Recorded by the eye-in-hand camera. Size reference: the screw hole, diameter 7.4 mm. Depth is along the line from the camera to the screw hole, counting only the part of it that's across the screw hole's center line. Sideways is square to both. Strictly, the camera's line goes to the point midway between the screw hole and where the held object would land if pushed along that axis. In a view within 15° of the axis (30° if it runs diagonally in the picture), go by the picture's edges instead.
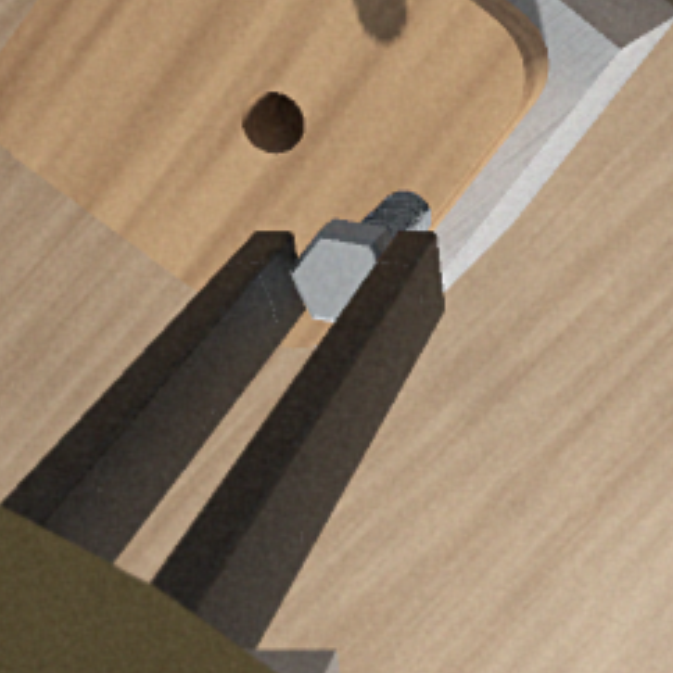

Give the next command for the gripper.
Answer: Swing the held bolt's rear end 5° up in the image and 4° towards the camera, pivoting on its tip. Move the held bolt 15.9 mm up in the image and 12.4 mm away from the camera. Then guide it straight in.
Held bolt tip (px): [406, 214]
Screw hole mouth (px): [273, 122]
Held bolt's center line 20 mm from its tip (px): [352, 269]
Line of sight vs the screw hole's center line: 19°
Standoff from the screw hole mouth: 12.0 mm
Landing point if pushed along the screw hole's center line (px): [430, 197]
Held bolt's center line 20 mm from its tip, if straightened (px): [357, 248]
